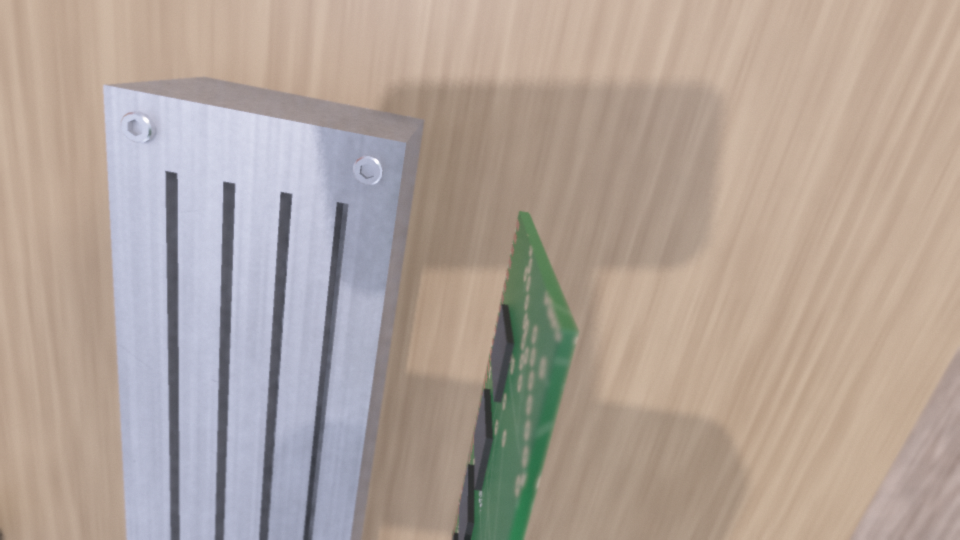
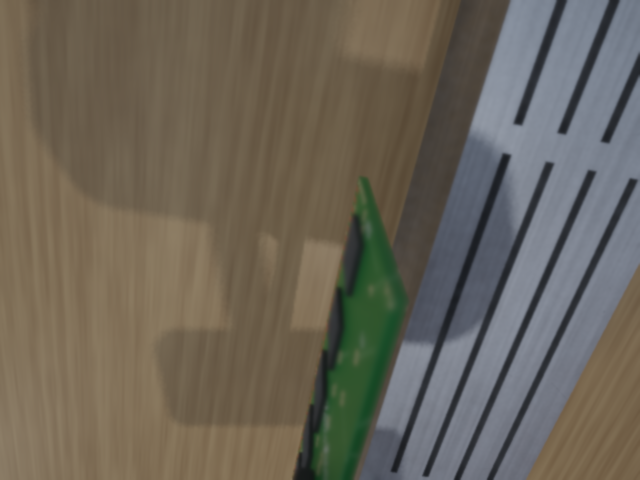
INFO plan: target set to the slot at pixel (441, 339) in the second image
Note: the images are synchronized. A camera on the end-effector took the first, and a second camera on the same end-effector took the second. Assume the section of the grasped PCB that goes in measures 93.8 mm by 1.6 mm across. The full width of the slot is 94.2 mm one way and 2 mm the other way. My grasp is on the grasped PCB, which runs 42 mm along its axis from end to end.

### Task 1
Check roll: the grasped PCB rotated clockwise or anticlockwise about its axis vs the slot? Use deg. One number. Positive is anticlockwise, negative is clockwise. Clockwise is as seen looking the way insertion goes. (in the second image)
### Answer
+1
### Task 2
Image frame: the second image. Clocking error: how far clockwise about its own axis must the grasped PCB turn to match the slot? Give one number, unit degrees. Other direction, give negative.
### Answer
+1
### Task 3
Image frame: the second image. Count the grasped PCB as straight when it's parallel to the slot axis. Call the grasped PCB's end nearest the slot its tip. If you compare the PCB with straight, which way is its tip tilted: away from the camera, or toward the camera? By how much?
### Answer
Toward the camera, 2 degrees
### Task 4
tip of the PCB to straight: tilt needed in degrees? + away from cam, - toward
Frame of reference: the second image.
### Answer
+2°
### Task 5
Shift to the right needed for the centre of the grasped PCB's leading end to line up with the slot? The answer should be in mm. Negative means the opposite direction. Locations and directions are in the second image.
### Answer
+30.1
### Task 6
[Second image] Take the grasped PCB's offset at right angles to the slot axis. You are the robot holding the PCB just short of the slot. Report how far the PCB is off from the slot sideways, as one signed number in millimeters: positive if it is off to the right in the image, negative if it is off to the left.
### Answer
-30.1 mm
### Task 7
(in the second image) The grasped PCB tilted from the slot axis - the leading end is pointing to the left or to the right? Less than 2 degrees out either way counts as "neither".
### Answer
neither
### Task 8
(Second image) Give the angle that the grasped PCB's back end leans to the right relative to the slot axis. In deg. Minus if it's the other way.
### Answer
-1
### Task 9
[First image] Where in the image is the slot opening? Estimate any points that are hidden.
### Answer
(319, 428)
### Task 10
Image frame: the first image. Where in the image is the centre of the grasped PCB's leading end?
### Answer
(471, 461)
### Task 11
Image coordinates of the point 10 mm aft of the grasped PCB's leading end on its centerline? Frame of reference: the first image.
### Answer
(471, 502)
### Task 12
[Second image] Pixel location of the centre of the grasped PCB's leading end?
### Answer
(318, 375)
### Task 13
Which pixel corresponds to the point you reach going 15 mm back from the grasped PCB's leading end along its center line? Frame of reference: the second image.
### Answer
(317, 428)
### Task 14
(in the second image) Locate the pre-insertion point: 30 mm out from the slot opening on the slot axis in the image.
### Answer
(482, 435)
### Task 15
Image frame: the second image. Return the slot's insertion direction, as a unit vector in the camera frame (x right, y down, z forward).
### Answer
[0.00, -0.39, 0.92]
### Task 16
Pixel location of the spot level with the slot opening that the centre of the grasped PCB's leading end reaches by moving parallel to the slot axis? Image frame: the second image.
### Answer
(318, 343)
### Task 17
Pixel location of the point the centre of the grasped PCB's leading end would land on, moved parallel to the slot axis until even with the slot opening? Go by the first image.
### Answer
(471, 421)
